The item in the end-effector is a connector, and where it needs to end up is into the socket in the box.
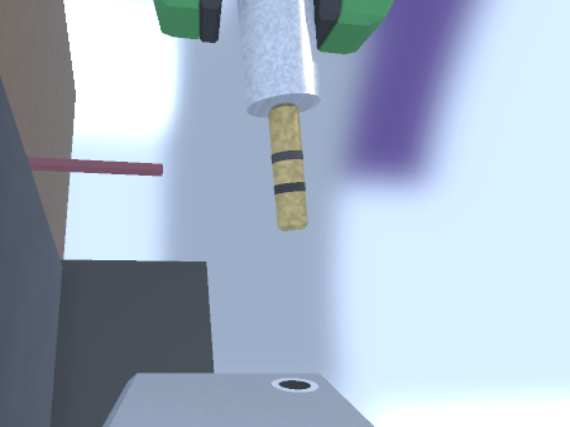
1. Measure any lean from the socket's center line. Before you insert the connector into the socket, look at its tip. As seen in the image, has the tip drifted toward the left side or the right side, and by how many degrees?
The right side, 4.8 degrees
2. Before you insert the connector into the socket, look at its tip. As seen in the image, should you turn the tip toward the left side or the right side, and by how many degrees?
The left side, 4.8 degrees
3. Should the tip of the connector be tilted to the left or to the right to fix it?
The tip should be tilted to the left.
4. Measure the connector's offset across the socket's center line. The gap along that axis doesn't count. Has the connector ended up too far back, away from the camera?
No
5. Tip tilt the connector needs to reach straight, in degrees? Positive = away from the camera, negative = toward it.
-2.6°
